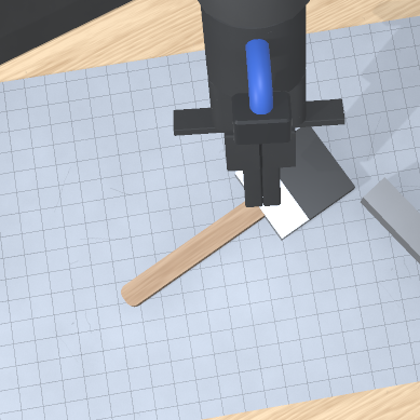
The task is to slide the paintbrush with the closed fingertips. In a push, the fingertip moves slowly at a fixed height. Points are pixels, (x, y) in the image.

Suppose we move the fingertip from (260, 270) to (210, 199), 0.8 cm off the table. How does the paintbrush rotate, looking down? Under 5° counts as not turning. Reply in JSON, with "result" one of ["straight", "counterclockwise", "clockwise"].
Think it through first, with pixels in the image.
In the image, it goes mostly up.
The center of mass is at (258, 206).
The push's line passes left of the center of mass.
Pushing up, left of the center of mass, turns it clockwise.
Answer: {"result": "clockwise"}
